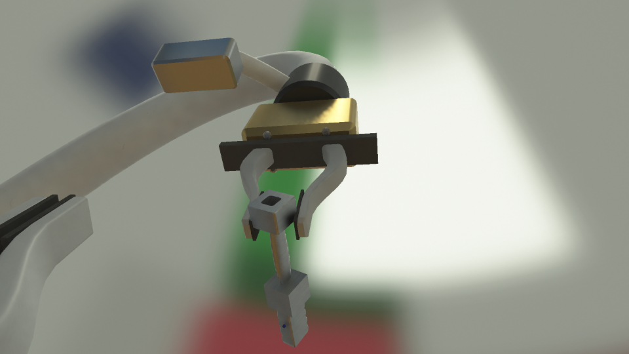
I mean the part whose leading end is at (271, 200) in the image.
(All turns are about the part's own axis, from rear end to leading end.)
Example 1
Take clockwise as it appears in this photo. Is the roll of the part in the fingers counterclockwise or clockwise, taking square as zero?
clockwise
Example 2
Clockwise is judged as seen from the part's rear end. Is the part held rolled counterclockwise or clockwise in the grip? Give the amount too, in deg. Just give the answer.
counterclockwise, 27°
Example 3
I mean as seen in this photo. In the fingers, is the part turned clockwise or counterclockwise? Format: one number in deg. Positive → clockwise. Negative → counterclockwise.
+27
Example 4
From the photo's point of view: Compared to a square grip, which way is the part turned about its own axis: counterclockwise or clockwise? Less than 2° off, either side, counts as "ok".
clockwise
